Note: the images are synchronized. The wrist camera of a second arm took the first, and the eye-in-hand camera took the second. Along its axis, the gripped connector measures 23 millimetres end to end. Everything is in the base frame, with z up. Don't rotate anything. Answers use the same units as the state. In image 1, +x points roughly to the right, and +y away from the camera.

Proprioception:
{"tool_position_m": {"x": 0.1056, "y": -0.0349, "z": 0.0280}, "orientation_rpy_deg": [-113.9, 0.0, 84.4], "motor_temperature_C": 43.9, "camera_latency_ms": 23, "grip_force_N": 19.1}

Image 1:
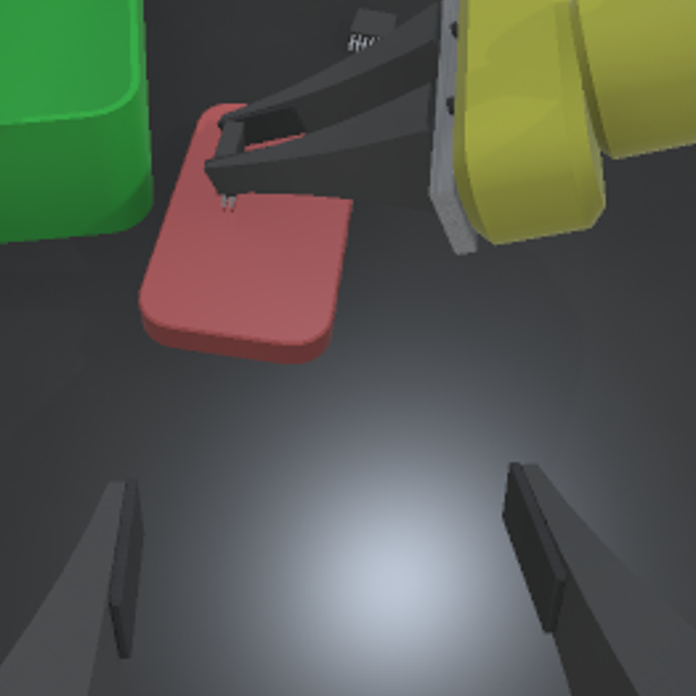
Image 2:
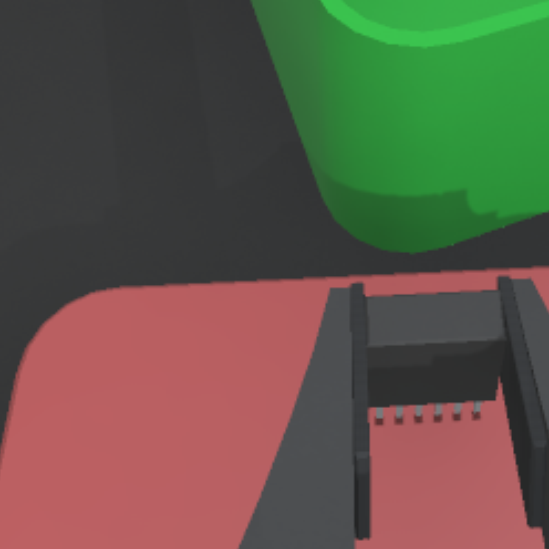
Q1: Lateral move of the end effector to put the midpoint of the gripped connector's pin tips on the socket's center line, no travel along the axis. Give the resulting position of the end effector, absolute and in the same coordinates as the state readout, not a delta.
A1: {"x": 0.1057, "y": -0.0349, "z": 0.0280}
